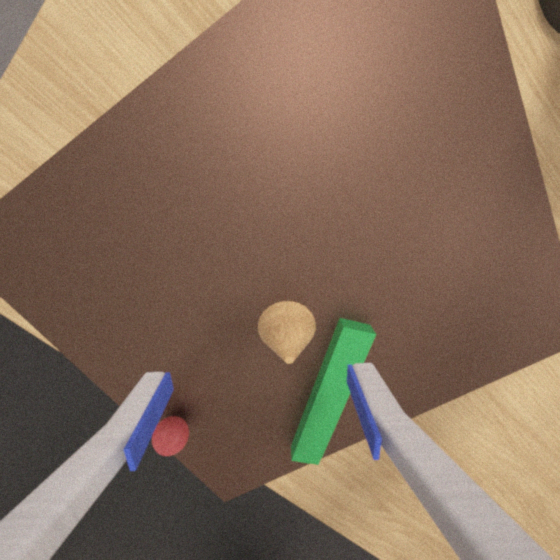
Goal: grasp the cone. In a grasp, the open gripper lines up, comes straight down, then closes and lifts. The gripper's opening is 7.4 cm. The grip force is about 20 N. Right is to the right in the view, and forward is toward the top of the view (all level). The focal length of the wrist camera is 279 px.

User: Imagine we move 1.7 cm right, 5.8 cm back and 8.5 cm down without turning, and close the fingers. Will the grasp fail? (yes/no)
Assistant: yes
